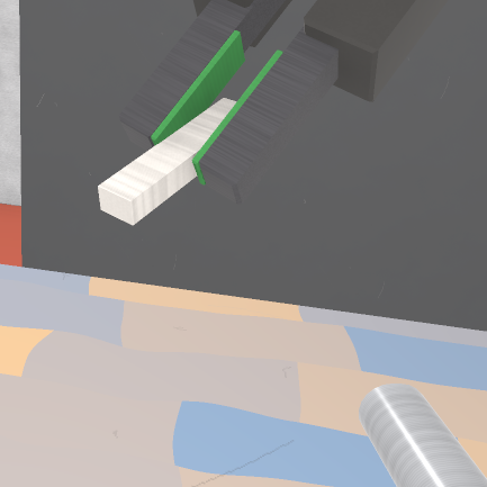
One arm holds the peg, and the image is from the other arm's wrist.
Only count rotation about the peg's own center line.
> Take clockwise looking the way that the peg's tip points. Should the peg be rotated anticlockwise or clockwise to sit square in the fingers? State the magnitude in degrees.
10° anticlockwise

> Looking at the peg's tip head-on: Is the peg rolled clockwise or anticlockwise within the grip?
Anticlockwise
